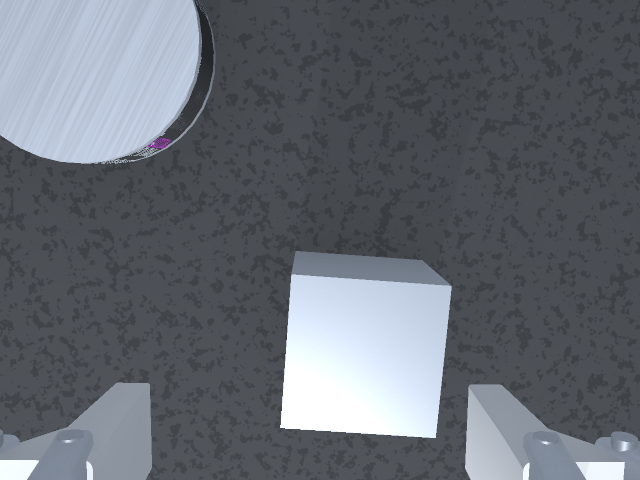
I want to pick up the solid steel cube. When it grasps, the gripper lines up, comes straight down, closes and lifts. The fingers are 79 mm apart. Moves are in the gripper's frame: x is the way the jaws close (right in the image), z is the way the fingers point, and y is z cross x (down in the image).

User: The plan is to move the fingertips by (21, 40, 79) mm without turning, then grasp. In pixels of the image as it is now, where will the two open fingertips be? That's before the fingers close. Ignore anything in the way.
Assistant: (261, 434) and (462, 434)

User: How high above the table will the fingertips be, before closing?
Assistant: 24 mm

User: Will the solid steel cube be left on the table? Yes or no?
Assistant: Yes
